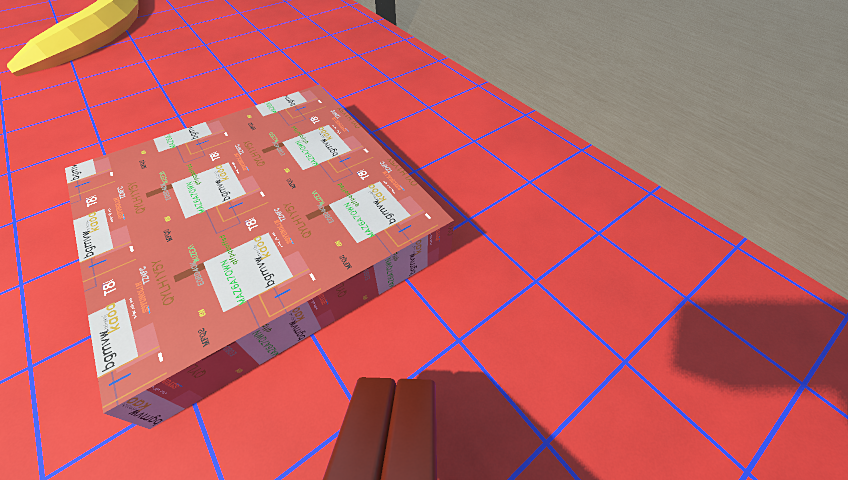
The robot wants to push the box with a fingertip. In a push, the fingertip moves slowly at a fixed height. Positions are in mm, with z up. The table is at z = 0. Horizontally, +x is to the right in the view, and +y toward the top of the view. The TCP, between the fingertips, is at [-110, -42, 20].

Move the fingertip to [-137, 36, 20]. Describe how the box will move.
It slides, and turns counterclockwise by about 10° (seen from above).
